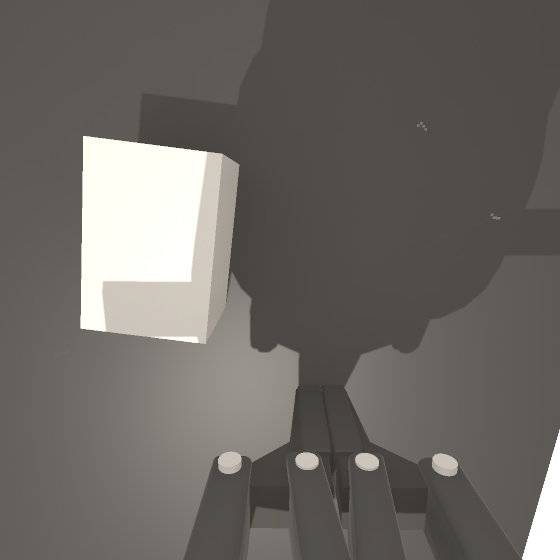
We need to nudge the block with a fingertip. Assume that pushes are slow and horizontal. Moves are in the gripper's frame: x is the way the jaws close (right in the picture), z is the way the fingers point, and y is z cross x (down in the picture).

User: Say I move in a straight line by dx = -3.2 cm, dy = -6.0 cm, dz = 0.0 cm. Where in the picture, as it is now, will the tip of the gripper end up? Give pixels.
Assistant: (198, 190)

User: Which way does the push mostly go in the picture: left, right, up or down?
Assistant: up

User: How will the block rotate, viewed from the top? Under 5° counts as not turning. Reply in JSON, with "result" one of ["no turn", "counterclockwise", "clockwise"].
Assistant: {"result": "counterclockwise"}

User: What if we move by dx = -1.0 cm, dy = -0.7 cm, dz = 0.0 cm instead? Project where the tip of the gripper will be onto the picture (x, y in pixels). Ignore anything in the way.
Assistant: (283, 379)

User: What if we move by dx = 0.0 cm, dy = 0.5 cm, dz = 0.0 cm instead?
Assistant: (320, 420)
